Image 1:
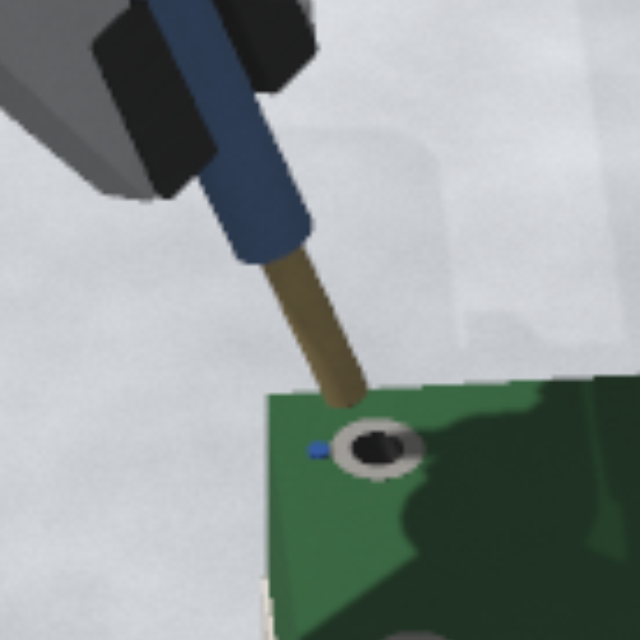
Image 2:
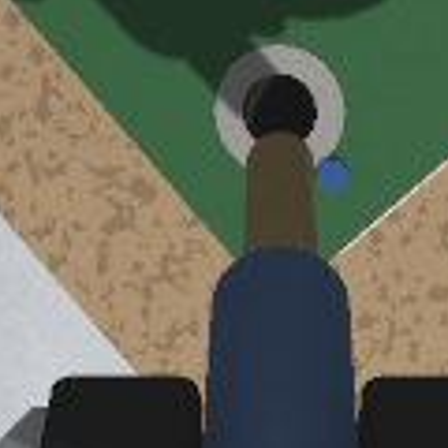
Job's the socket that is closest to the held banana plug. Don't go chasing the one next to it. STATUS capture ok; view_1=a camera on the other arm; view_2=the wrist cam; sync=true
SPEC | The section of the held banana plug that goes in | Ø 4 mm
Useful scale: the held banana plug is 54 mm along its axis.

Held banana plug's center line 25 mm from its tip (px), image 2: (280, 380)
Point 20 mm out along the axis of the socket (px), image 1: (383, 264)
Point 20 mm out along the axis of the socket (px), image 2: (197, 149)
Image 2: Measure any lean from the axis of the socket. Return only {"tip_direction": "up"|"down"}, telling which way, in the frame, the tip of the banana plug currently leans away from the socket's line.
{"tip_direction": "up"}
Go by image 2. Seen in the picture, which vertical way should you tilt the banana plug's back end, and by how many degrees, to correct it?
Up, 18°
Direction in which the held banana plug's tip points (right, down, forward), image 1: [0.35, 0.76, 0.54]
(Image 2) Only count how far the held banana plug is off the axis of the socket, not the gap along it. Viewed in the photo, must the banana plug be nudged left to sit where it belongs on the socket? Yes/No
Yes
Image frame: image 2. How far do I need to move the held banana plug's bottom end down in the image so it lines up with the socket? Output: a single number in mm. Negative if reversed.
-2.2
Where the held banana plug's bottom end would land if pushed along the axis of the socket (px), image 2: (298, 148)
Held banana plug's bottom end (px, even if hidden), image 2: (280, 158)
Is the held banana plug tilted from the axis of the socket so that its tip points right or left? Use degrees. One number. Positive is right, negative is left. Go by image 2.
-12
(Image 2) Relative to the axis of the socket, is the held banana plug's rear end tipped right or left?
Right
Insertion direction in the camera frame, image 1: [-0.02, 0.80, 0.59]
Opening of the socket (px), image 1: (377, 449)
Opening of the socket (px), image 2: (279, 111)
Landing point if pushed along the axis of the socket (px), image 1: (348, 446)
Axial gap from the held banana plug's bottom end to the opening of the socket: 5.5 mm
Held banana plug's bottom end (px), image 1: (349, 397)
